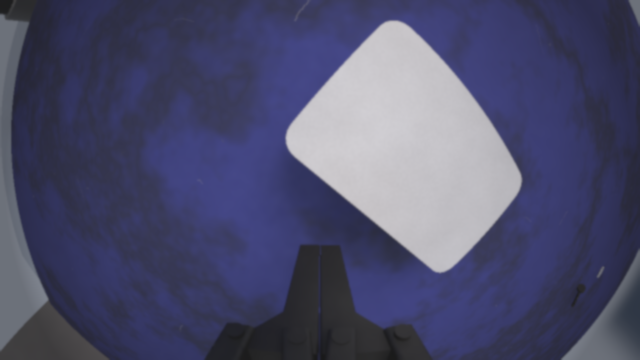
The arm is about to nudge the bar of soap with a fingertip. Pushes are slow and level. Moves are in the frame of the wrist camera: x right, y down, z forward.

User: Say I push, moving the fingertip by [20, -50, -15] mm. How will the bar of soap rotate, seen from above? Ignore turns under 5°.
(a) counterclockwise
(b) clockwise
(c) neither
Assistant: b

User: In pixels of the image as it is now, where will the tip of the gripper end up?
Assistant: [378, 134]

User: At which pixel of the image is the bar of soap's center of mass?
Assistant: [418, 157]
